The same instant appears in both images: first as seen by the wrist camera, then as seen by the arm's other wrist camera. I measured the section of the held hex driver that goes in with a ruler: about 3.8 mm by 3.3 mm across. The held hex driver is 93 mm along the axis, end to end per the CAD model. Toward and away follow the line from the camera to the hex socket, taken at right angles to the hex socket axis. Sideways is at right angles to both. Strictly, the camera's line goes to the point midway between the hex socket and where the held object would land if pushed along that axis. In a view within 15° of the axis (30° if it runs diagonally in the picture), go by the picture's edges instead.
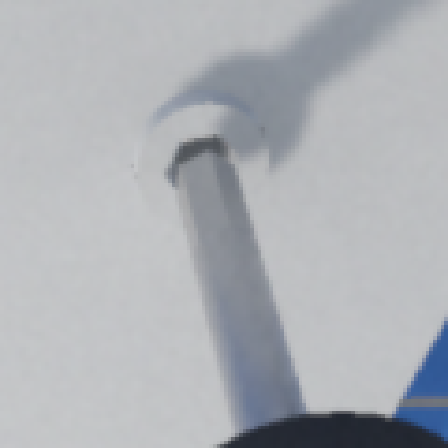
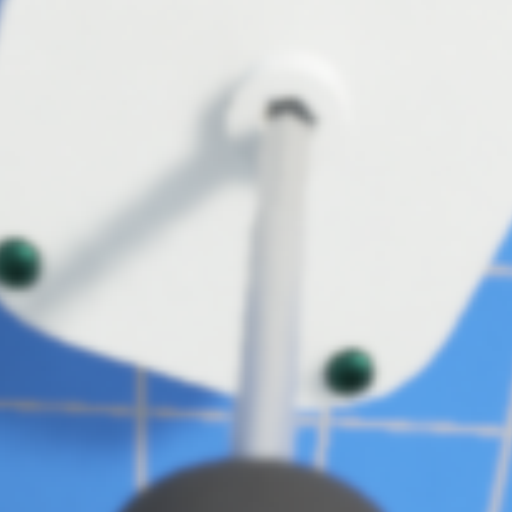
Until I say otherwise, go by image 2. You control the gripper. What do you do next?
Twist the held hex driver 17.5 deg clockwise, as seen from its rear end. Then slide it straight in.
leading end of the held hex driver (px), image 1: (205, 178)
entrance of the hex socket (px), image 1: (202, 167)
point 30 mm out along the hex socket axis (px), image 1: (274, 436)
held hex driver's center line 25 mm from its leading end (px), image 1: (264, 399)
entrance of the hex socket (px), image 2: (286, 124)
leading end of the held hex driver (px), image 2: (285, 137)
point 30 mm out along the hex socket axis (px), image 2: (263, 430)
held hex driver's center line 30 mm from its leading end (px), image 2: (262, 447)
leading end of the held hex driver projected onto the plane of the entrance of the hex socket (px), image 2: (286, 124)
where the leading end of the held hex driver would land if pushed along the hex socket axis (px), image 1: (202, 167)
